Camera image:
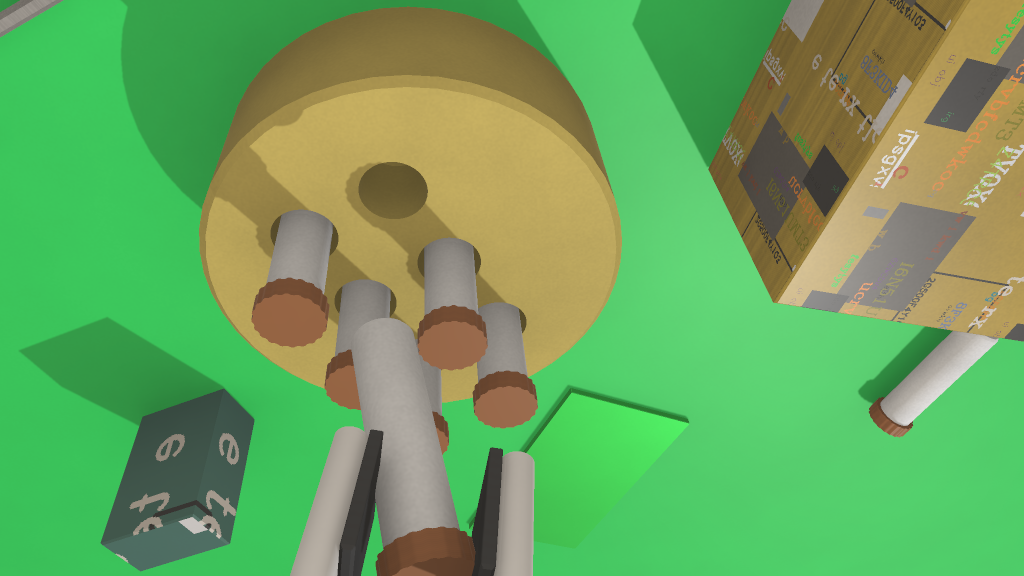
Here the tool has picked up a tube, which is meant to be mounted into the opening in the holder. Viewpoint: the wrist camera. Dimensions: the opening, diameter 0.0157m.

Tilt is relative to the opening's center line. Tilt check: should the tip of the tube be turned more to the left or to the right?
right
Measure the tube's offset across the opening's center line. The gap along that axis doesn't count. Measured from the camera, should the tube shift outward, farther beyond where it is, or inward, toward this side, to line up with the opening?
Inward
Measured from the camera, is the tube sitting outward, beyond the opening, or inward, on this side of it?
Outward
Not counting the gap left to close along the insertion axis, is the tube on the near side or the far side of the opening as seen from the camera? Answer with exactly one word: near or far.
far
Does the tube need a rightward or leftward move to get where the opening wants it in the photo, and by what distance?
Rightward, 0.8 mm
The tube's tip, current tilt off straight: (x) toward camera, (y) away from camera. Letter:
x
